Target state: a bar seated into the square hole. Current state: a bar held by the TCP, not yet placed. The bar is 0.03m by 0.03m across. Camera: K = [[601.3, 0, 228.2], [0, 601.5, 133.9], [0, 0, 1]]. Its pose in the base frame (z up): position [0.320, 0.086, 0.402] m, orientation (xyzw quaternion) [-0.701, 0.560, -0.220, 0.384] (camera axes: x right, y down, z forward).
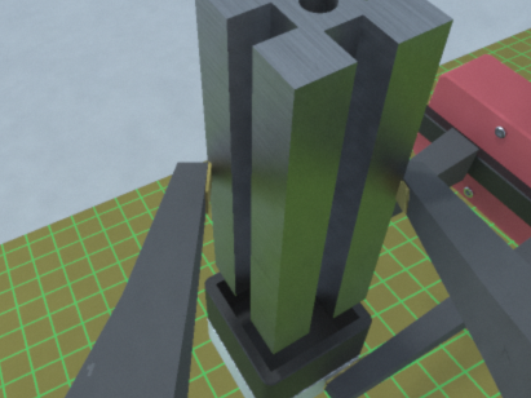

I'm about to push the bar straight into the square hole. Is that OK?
Yes. It's lined up and straight, so guide it straight in.
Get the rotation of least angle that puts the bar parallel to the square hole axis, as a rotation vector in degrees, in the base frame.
[0, 0, 0]
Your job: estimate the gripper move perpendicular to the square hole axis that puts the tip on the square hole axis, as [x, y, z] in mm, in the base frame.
[-0.1, 0.1, 0.0]
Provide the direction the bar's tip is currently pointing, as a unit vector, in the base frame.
[0.15, 0.14, -0.98]
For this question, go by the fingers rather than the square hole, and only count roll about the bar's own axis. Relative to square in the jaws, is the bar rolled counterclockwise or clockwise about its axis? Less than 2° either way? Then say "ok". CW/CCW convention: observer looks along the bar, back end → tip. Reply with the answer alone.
Counterclockwise
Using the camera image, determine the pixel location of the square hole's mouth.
(286, 300)
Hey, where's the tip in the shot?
(288, 281)
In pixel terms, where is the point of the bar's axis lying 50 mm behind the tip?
(300, 169)
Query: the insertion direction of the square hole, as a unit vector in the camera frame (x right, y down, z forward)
[0.02, 0.67, 0.74]
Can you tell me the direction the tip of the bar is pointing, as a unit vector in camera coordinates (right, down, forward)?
[0.02, 0.67, 0.74]
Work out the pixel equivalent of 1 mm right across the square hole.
3.4
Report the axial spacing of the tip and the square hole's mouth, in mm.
11 mm
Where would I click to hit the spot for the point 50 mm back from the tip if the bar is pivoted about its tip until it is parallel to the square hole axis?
(302, 168)
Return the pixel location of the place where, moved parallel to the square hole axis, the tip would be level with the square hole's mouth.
(286, 300)
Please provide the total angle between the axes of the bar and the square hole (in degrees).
1°
